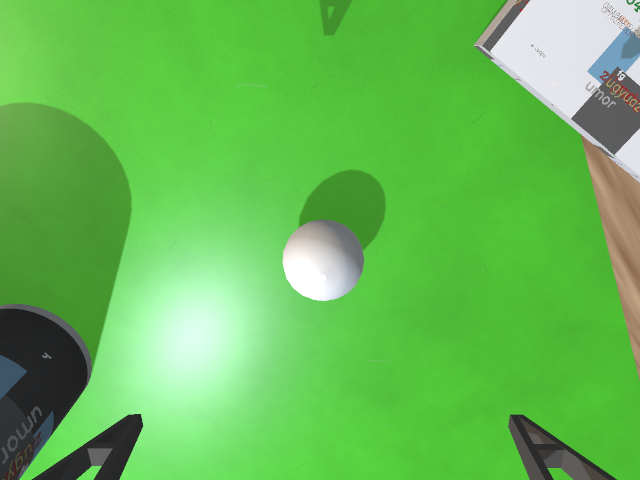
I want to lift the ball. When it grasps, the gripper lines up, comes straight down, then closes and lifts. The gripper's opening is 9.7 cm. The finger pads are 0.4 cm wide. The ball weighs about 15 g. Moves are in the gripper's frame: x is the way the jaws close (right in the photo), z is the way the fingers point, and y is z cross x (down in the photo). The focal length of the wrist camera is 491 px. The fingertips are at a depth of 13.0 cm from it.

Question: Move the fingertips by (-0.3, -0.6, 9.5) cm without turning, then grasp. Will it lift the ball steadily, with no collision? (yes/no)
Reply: yes

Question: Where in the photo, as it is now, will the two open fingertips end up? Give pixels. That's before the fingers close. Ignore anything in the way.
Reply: (211, 258) and (431, 256)

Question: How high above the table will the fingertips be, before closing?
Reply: 2.0 cm

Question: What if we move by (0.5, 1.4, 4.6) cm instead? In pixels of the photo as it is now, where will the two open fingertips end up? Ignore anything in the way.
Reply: (208, 361) and (477, 360)

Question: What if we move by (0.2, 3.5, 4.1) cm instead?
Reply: (202, 416) and (466, 416)
